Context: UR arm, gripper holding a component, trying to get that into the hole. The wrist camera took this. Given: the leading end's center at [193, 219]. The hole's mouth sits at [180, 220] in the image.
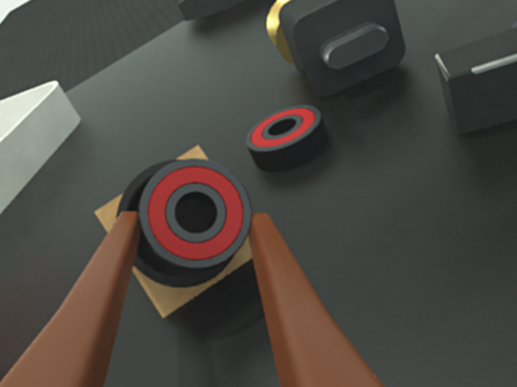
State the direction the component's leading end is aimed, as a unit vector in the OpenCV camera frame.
[-0.06, 0.20, 0.98]
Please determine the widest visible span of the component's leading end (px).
106
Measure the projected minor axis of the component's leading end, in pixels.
103
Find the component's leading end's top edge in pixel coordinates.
[192, 168]
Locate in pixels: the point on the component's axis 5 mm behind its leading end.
[194, 215]
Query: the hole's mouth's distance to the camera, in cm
12.6 cm
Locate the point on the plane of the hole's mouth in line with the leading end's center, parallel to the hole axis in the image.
[193, 221]
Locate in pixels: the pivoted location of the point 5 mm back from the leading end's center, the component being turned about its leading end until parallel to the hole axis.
[193, 215]
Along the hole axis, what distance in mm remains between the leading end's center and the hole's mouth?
Hard to tell when looking along the axis: roughly 0 to 12 mm. A side view would help.
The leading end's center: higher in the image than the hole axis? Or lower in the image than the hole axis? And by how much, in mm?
0.1 mm lower
